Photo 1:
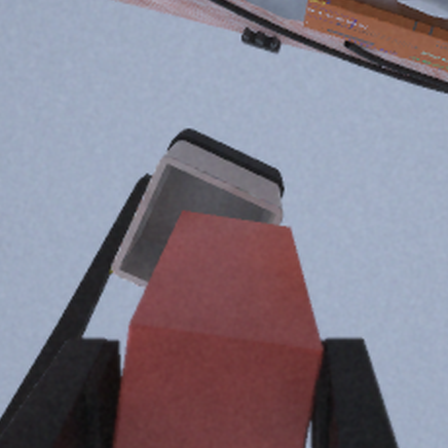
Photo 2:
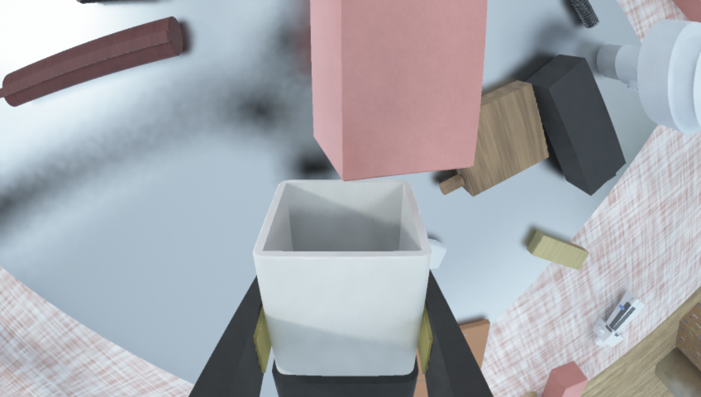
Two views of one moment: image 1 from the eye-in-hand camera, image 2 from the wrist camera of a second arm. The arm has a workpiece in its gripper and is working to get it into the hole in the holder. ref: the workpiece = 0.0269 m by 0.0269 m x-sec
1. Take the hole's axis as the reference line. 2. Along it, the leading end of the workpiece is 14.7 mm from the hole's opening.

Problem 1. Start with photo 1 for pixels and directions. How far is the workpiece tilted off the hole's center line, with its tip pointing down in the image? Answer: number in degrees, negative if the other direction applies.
1

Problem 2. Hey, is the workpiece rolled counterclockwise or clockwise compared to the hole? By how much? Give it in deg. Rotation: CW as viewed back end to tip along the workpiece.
16° counterclockwise

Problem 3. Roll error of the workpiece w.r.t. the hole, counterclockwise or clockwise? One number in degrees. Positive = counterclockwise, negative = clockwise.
16

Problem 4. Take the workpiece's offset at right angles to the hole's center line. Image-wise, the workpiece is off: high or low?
Low

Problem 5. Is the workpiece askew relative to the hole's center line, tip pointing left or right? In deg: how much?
1° left

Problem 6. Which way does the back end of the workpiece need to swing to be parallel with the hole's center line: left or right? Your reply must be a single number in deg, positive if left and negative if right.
1

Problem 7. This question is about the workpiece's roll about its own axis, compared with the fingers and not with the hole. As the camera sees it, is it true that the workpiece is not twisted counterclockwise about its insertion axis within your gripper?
Yes

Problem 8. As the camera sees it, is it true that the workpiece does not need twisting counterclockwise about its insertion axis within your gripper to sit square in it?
No
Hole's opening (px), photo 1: [197, 241]
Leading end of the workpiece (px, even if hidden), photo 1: [228, 270]
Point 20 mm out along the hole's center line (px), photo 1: [190, 261]
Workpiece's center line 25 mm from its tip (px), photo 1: [225, 300]
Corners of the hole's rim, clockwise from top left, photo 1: [166, 163], [276, 214], [226, 316], [118, 269]
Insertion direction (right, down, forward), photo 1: [-0.04, -0.20, 0.98]
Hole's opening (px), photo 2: [343, 211]
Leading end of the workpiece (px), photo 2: [387, 151]
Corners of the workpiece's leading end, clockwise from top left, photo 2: [316, 138], [415, 130], [469, 167], [344, 181]
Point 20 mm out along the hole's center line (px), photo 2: [341, 128]
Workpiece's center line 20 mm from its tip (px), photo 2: [389, 58]
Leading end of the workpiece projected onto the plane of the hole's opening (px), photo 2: [384, 210]
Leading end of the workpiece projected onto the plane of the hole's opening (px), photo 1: [230, 255]
